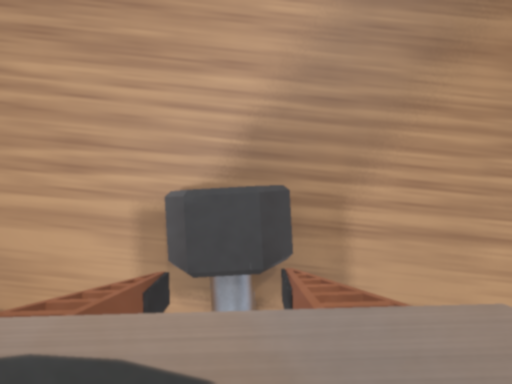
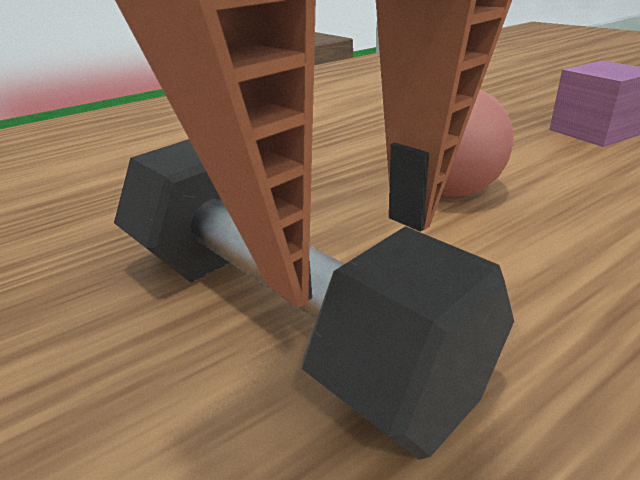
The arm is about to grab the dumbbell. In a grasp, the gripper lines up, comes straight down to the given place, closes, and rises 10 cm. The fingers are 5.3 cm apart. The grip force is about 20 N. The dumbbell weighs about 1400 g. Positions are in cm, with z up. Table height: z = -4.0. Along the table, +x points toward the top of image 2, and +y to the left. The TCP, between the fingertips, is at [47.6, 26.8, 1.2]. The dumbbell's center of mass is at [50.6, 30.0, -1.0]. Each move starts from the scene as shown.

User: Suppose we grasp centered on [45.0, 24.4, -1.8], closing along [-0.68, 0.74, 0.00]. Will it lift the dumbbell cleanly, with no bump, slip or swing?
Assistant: No

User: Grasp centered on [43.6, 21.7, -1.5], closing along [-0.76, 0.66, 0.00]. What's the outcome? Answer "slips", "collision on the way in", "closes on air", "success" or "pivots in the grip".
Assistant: closes on air

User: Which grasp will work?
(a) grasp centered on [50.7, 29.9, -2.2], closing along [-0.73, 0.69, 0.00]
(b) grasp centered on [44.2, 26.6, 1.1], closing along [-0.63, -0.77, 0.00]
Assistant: (a)

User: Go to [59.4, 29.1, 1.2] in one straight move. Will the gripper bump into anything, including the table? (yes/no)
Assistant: no
